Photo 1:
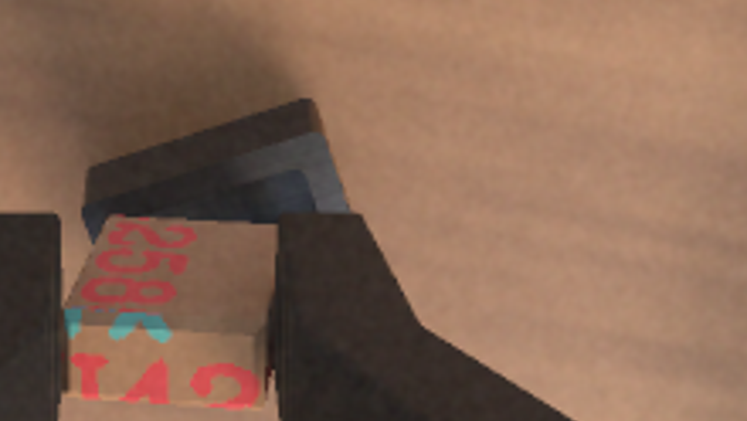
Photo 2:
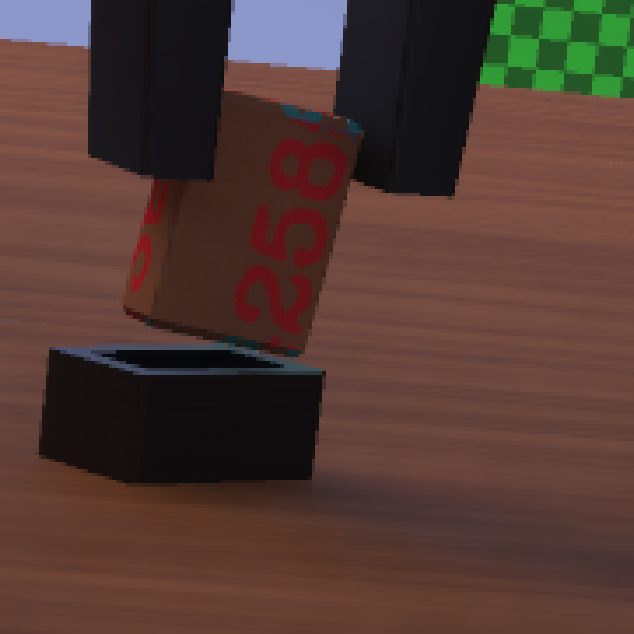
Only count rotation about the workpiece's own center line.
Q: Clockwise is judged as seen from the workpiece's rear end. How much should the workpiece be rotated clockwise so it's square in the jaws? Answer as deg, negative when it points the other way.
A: 0

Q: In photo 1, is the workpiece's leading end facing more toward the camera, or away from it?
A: away
